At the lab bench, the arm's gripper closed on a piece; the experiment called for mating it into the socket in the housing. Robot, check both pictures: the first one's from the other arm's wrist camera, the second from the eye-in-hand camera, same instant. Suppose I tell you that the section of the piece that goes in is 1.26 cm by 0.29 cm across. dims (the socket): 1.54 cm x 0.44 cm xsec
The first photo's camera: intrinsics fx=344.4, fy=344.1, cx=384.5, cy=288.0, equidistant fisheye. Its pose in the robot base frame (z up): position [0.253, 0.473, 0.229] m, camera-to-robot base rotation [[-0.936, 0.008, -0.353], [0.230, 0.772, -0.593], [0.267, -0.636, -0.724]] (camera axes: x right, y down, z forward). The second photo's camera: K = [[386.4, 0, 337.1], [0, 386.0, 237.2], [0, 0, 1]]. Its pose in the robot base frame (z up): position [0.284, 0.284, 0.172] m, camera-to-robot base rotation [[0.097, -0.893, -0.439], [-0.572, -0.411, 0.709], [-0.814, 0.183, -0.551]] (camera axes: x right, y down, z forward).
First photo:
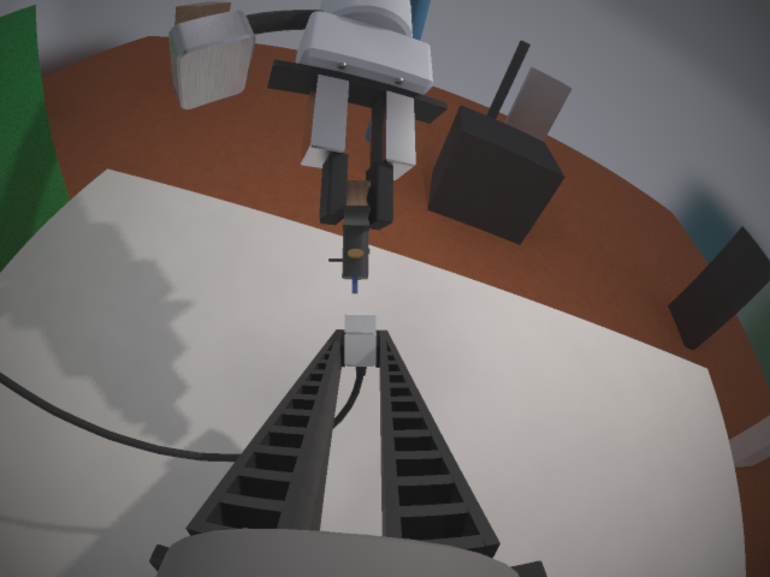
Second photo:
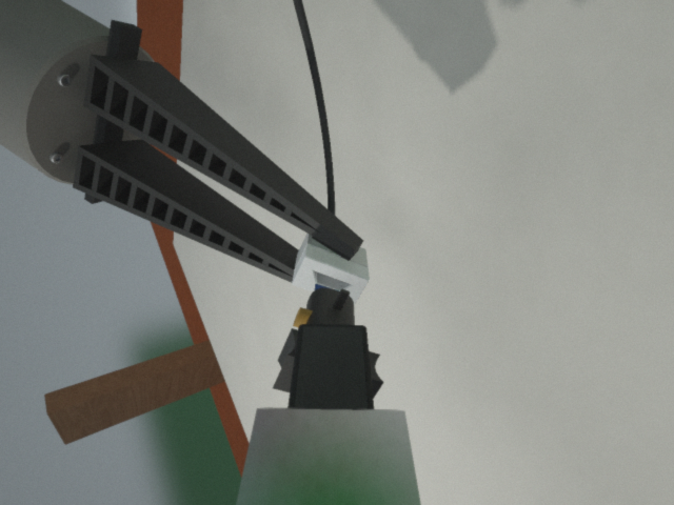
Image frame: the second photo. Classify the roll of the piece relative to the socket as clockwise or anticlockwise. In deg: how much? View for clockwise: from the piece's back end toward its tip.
anticlockwise, 2 deg
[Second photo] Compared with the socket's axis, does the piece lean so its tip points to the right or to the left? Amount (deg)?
0 deg
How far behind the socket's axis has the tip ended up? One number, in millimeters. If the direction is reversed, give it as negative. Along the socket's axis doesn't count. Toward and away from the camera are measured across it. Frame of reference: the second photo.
-3
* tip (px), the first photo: (354,293)
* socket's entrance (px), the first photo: (361,314)
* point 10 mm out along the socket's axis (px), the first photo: (361,293)
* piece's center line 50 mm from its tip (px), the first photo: (357,195)
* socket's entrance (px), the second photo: (330,282)
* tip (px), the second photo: (330,291)
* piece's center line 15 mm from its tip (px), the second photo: (329,320)
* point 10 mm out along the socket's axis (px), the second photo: (330,299)
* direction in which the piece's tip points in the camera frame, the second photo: [0.00, -0.48, 0.88]
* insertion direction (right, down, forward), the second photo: [0.00, -0.48, 0.88]
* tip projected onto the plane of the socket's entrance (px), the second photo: (331,275)
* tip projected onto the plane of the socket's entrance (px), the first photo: (354,314)
